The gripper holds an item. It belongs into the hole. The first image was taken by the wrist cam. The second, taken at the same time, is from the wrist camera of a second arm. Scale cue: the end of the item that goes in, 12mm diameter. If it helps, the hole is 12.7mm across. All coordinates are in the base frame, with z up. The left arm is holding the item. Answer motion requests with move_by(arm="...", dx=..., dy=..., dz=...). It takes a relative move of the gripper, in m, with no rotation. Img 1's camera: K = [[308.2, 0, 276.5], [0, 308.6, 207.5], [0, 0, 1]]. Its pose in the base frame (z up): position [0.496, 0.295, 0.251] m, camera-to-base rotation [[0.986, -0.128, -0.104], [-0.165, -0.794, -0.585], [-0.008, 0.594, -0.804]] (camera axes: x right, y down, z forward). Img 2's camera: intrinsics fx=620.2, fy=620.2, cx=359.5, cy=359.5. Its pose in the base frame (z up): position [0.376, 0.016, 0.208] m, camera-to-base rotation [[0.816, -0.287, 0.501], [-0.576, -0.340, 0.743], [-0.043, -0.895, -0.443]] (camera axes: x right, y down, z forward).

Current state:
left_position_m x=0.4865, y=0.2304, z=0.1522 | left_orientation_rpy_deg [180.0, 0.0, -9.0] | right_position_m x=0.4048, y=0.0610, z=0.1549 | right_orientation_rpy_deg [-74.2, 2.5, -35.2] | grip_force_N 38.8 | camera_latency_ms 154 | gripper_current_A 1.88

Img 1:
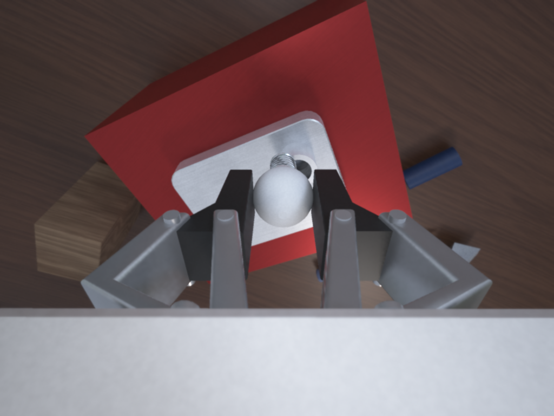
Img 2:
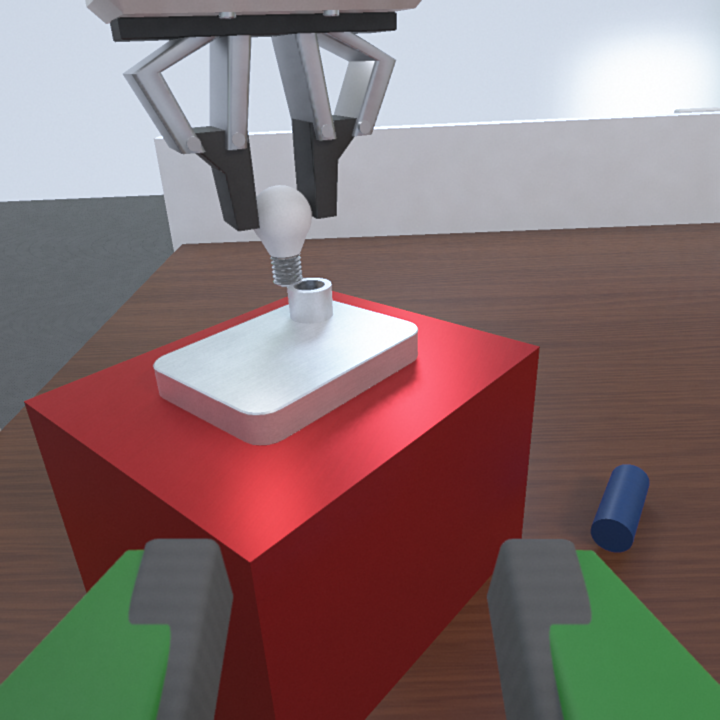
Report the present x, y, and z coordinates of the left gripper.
x=0.4865, y=0.2304, z=0.1522
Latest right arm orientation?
[-74.2, 2.5, -35.2]
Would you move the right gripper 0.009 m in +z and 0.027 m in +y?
move_by(arm="right", dx=0.0000, dy=0.0270, dz=0.0090)
